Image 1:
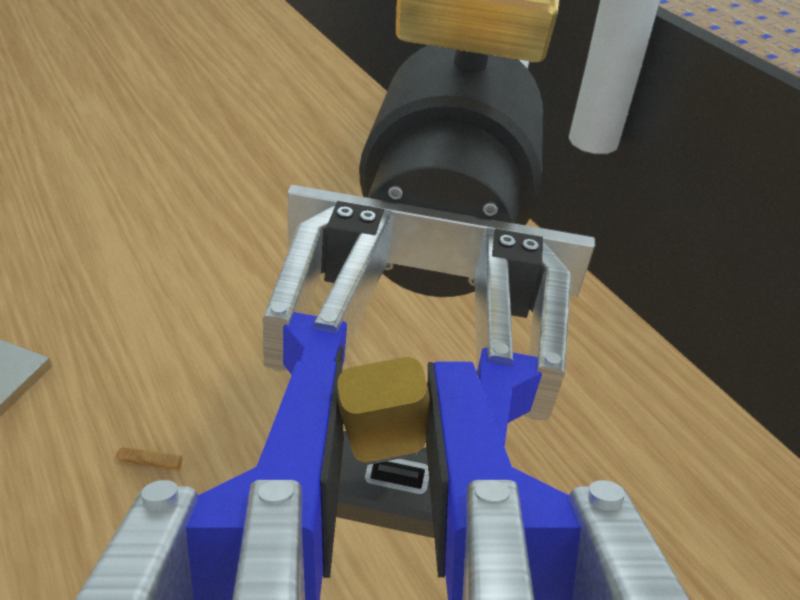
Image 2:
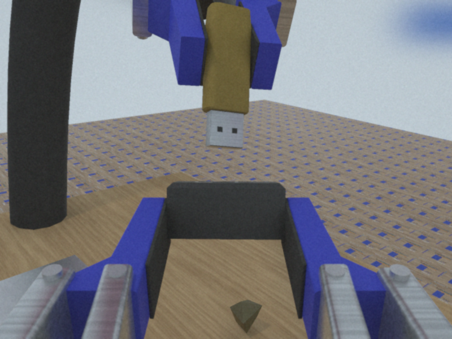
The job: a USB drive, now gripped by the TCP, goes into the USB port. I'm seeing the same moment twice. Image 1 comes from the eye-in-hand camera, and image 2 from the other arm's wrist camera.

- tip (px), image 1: [389, 450]
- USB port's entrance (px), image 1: [397, 473]
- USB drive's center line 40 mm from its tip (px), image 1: [383, 398]
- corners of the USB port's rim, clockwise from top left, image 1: [374, 458], [425, 469], [421, 489], [369, 478]
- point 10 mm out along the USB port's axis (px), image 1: [398, 461]
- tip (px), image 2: [224, 147]
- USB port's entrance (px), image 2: [216, 181]
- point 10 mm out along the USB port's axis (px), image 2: [216, 152]
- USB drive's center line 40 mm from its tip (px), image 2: [228, 32]
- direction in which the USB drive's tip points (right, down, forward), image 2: [-0.03, 1.00, -0.08]
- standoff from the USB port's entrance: 11.7 mm
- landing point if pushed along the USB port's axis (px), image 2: [224, 182]
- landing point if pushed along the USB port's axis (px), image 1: [388, 465]

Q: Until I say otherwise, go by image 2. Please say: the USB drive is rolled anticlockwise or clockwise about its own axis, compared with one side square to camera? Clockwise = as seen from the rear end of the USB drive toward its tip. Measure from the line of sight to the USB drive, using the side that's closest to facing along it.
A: anticlockwise

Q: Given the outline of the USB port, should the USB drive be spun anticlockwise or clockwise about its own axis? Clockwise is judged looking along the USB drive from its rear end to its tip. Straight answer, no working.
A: clockwise

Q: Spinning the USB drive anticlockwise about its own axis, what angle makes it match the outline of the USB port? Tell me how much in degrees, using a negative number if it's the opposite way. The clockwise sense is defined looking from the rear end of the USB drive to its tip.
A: -23

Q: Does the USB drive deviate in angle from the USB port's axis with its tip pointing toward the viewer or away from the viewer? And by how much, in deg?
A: toward, 5°

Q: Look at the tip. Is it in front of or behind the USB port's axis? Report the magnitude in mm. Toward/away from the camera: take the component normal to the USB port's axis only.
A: in front, 1.5 mm

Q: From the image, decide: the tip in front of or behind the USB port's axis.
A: in front

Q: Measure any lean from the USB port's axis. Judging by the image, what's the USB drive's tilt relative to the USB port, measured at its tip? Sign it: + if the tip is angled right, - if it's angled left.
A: -2°

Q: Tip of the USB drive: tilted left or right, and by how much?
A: Left by 2°

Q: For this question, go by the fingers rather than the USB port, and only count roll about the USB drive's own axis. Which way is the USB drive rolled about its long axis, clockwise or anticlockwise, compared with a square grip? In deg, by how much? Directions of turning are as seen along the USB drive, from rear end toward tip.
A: anticlockwise, 11°

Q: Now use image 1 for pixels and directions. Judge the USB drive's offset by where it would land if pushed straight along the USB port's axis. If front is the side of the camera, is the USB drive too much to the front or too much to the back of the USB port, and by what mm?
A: Too much to the back, 1.8 mm.

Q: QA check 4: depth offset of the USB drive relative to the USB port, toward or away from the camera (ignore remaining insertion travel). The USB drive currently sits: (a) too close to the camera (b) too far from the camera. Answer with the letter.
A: b
